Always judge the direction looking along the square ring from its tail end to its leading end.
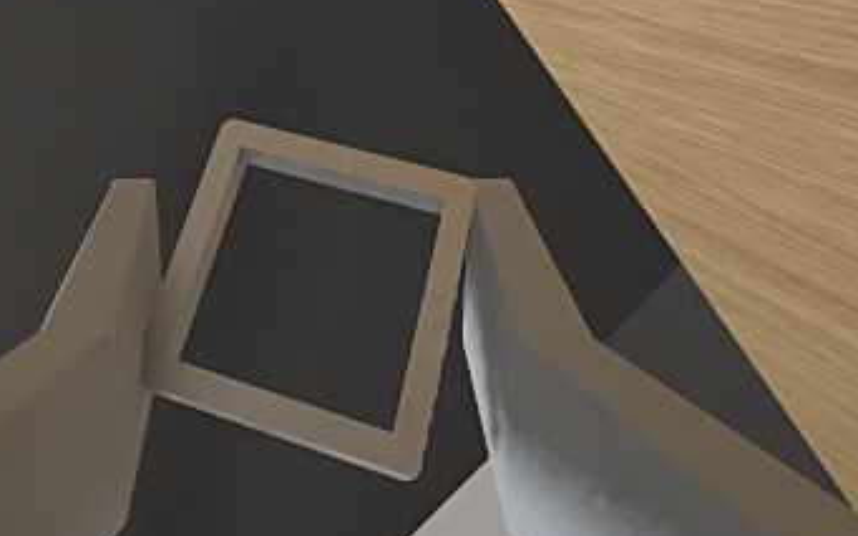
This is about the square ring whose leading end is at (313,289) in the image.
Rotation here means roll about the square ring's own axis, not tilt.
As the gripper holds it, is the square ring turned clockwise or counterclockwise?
clockwise
